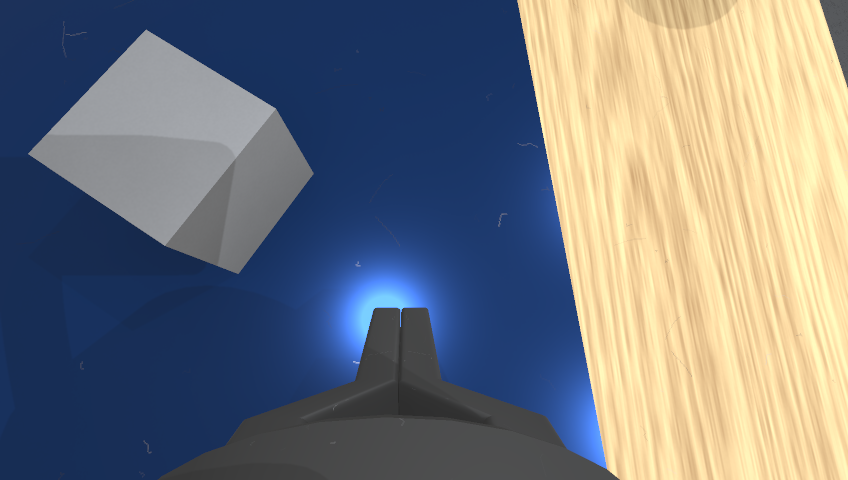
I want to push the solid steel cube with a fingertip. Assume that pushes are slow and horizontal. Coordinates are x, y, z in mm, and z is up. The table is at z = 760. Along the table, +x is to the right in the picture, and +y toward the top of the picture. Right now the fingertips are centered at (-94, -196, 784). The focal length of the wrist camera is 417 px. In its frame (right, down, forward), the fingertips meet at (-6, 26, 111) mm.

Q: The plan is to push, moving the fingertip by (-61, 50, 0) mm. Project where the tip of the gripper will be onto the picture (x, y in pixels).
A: (191, 159)

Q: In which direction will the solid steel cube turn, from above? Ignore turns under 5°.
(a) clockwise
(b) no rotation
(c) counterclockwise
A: b

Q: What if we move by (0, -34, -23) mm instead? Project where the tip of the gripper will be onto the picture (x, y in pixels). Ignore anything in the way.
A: (401, 453)

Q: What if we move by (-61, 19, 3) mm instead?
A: (170, 262)

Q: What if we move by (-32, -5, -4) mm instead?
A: (282, 355)
